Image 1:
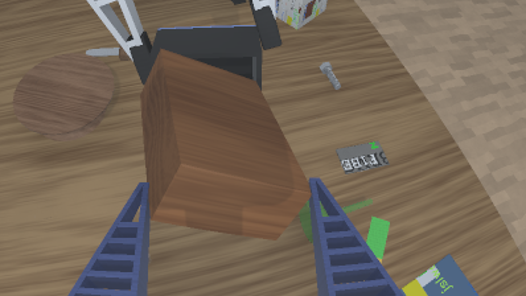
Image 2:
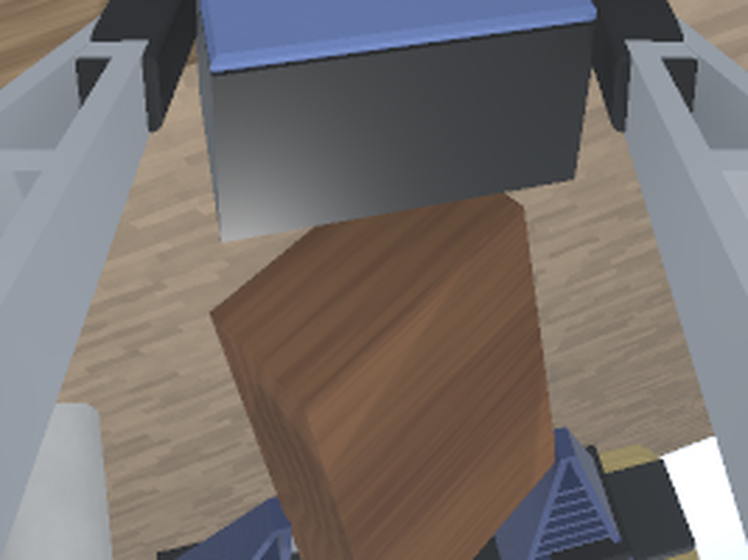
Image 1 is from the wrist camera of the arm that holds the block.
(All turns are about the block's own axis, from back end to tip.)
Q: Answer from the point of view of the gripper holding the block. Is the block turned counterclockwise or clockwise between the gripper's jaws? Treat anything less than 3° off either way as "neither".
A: clockwise
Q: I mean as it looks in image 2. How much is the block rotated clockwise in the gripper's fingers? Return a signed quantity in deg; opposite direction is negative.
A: -28.2
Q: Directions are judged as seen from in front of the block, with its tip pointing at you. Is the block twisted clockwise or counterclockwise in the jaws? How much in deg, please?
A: 28.2° counterclockwise
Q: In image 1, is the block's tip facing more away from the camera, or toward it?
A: away
